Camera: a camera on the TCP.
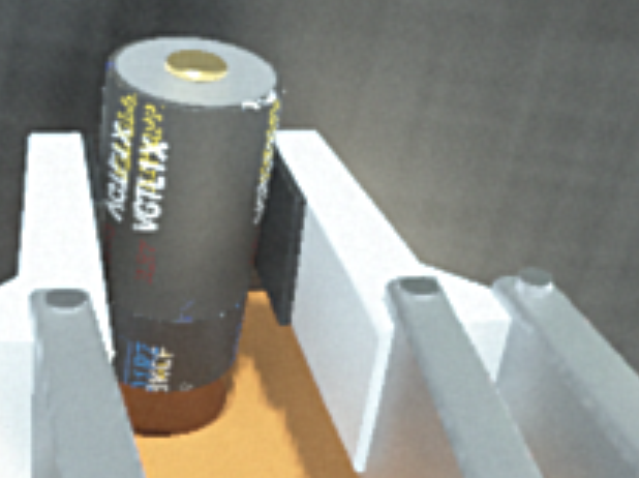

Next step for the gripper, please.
Swing the held cell's tail end 3.1° left and 4.8° to the far side, pivoting on its tip. Shift the held cell 1 mm left. Then guide it straight in.
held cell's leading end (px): (159, 342)
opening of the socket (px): (150, 384)
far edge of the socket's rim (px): (154, 342)
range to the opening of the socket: 18.4 cm
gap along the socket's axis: 9 mm
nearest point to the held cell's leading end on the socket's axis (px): (153, 342)
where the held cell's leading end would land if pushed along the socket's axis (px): (156, 384)
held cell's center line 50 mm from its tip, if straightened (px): (178, 57)
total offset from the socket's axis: 1 mm
